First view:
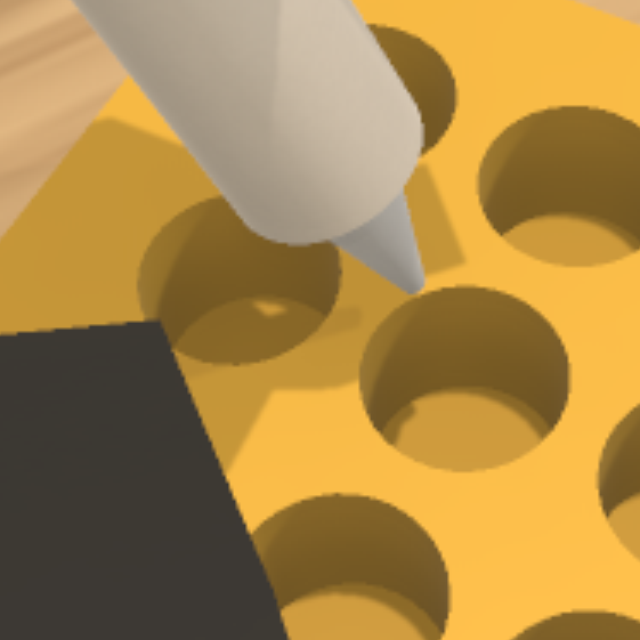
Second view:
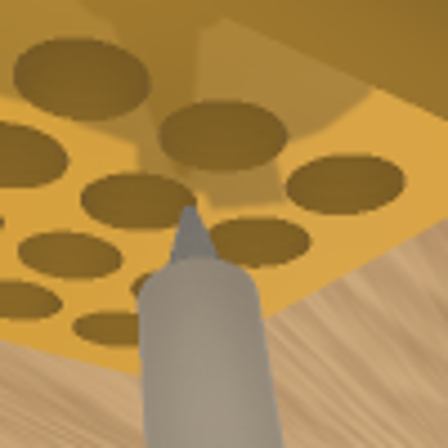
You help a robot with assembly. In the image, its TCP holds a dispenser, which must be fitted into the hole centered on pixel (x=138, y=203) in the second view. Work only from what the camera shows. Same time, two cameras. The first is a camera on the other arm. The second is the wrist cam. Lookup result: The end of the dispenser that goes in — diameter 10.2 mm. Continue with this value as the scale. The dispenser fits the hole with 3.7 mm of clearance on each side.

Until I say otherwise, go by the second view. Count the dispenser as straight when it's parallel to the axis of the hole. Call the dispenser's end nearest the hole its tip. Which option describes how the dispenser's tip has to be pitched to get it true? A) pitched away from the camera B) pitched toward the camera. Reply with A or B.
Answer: B

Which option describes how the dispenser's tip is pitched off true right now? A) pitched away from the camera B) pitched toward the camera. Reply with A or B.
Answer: A

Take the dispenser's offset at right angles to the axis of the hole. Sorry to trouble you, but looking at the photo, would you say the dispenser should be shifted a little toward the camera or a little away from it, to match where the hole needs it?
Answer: away
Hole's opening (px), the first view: (464, 375)
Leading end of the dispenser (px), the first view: (414, 283)
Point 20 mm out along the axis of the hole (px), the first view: (462, 243)
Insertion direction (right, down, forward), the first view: [0.00, 0.61, 0.79]
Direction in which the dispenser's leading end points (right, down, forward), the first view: [0.35, 0.60, 0.72]
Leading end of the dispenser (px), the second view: (189, 210)
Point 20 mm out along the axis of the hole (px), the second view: (133, 327)
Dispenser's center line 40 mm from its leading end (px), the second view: (212, 432)
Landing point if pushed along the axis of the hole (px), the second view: (189, 193)
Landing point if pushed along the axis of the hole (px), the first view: (415, 302)
